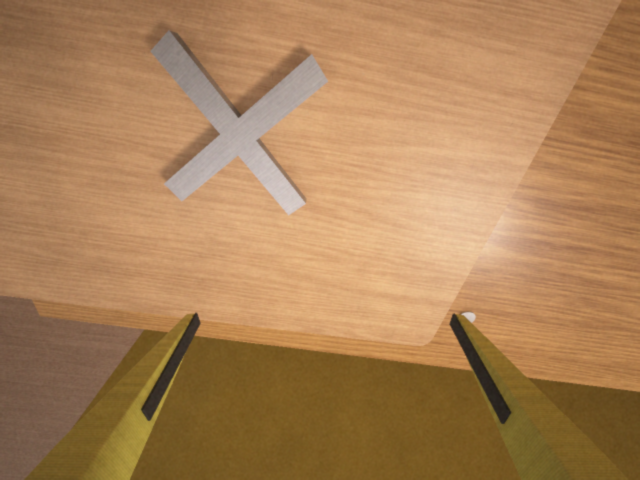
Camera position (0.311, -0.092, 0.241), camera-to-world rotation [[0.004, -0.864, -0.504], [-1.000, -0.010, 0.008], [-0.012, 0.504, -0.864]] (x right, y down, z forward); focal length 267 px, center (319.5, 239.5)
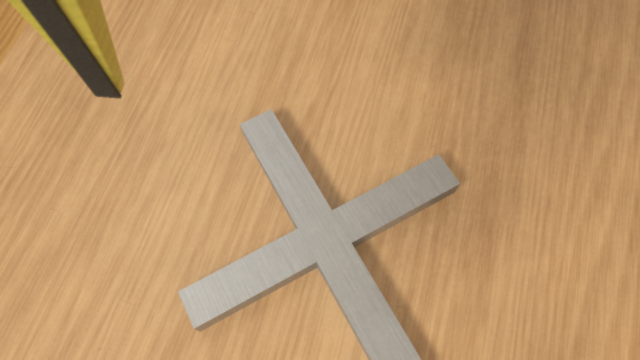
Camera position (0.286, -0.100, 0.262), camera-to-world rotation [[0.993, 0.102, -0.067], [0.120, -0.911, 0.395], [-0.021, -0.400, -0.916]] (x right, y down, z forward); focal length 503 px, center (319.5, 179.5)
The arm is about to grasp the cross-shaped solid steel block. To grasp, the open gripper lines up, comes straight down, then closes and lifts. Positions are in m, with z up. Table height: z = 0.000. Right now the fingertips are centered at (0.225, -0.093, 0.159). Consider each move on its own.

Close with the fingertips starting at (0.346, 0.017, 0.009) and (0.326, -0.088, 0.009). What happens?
A finger hits the cross-shaped solid steel block on the way in.

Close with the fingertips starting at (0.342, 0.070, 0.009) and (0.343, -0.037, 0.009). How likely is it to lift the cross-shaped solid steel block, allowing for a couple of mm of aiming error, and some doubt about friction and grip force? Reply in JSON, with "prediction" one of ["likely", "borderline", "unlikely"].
{"prediction": "unlikely"}

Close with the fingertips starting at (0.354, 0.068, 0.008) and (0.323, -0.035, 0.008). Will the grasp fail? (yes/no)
yes
